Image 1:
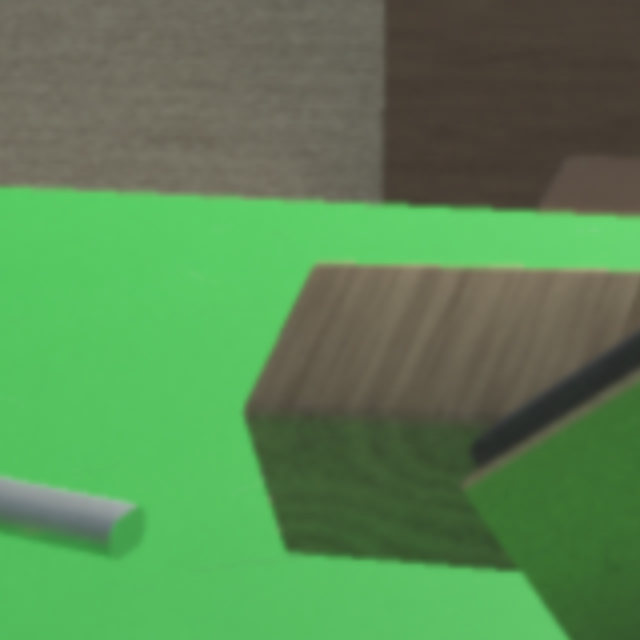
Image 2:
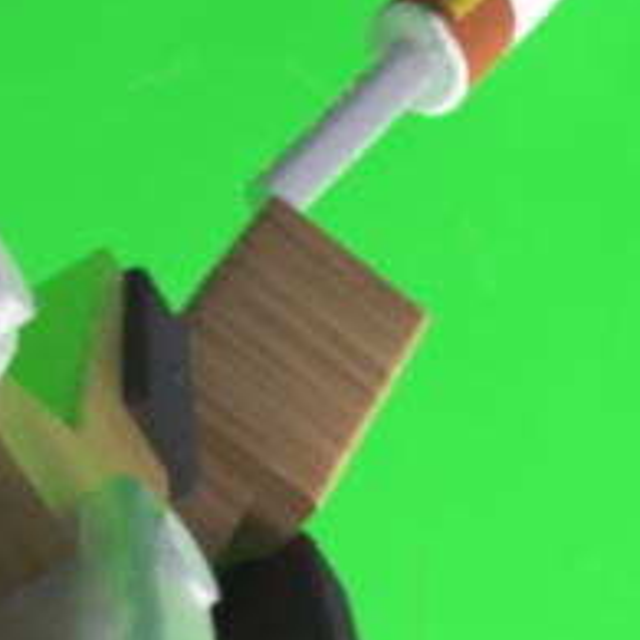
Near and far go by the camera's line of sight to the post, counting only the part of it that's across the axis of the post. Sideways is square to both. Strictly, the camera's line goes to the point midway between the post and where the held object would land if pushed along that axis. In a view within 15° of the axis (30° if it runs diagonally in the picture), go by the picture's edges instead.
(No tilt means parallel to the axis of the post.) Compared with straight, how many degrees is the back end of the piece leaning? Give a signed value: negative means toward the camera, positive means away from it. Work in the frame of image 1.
+3.3°
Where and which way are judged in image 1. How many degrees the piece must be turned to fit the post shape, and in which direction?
22.4° clockwise
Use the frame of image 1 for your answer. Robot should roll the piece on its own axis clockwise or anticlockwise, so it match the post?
clockwise
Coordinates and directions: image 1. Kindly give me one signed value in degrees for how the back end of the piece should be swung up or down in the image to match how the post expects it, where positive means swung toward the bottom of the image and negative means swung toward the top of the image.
+6.4°
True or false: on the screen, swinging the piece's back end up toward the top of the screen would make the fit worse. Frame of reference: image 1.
True
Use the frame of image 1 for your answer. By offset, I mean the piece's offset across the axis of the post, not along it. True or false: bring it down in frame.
True
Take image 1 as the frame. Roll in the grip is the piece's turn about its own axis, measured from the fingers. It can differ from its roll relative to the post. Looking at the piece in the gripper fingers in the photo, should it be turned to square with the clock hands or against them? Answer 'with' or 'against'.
with
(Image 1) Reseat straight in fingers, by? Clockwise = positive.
+22.6°
